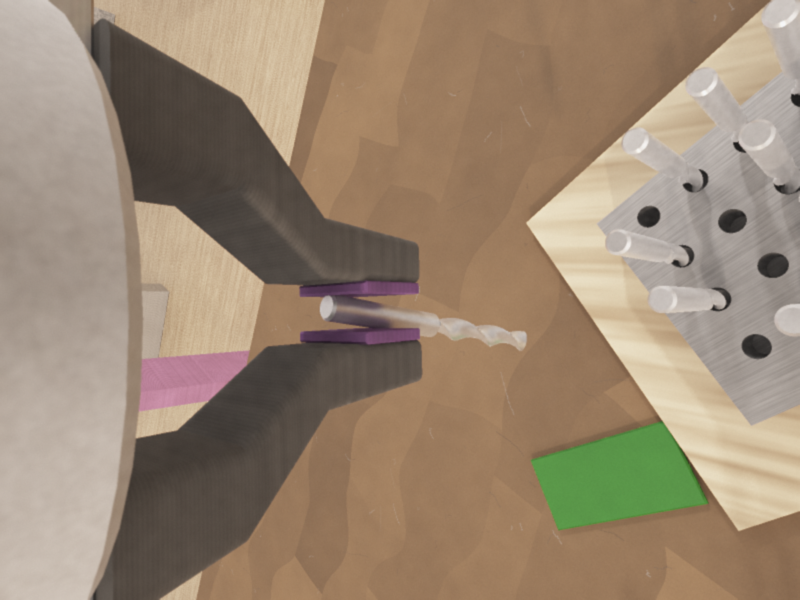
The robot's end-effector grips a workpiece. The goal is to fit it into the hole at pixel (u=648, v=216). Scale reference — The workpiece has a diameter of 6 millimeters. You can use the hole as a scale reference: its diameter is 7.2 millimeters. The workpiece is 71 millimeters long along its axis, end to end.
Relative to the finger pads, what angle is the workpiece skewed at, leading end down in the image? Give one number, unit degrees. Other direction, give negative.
9
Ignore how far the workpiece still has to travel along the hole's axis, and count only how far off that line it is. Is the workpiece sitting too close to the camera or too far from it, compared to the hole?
Too far
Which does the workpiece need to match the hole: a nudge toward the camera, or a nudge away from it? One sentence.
It needs a nudge toward the camera.
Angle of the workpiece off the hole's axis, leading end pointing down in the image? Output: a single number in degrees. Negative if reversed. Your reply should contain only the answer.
9
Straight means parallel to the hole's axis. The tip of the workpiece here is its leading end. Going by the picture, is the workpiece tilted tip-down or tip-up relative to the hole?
tip-down
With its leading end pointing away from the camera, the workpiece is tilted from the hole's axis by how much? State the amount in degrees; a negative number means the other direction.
-6
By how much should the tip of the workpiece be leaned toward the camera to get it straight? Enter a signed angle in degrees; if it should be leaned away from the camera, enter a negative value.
-6°
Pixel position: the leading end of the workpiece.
(522, 341)
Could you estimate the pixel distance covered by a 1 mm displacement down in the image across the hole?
3.1
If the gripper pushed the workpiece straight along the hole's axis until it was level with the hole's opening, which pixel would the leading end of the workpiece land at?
(575, 335)
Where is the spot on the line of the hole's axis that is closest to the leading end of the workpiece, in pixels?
(604, 200)
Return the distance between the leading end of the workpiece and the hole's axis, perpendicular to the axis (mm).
46.9 mm
